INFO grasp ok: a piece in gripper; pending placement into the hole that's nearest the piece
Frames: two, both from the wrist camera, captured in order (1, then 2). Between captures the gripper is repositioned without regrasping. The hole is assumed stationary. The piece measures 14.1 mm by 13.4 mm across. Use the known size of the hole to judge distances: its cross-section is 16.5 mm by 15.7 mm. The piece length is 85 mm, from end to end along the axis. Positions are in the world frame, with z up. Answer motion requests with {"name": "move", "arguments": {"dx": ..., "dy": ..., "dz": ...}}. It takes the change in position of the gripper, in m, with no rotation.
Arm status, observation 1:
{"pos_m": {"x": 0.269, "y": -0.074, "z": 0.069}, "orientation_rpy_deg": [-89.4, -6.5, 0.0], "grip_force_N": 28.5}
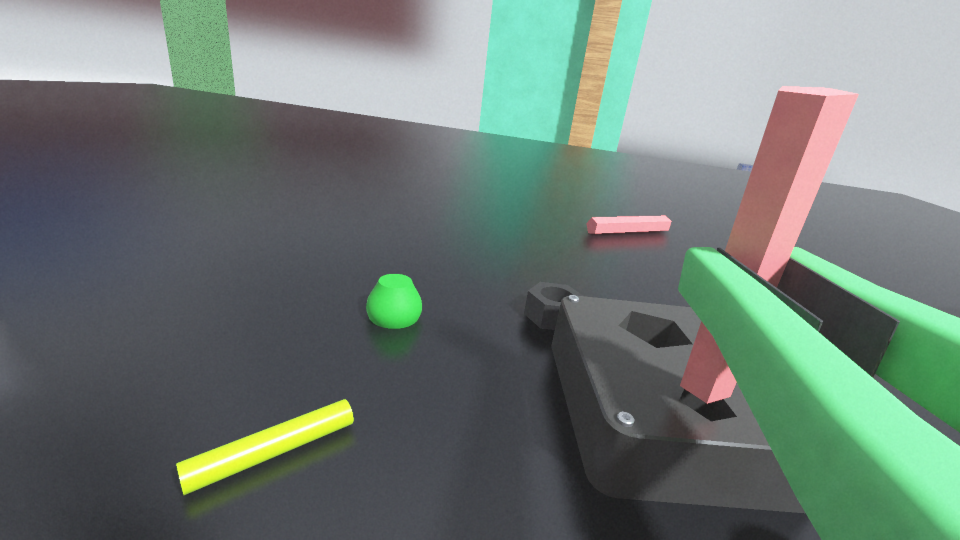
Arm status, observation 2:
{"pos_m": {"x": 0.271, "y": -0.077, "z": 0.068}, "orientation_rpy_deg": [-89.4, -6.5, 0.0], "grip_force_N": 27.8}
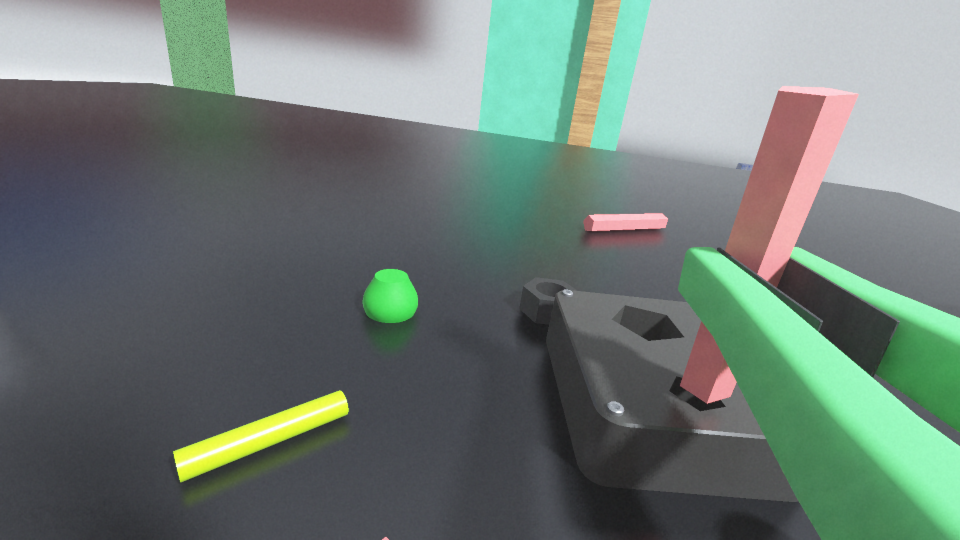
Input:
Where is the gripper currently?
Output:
{"x": 0.271, "y": -0.077, "z": 0.068}
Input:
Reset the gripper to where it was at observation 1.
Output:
{"name": "move", "arguments": {"dx": -0.002, "dy": 0.003, "dz": 0.001}}
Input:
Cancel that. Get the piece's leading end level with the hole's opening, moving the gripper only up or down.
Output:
{"name": "move", "arguments": {"dx": 0.000, "dy": 0.000, "dz": -0.004}}
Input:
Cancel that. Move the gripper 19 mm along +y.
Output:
{"name": "move", "arguments": {"dx": 0.000, "dy": 0.019, "dz": 0.000}}
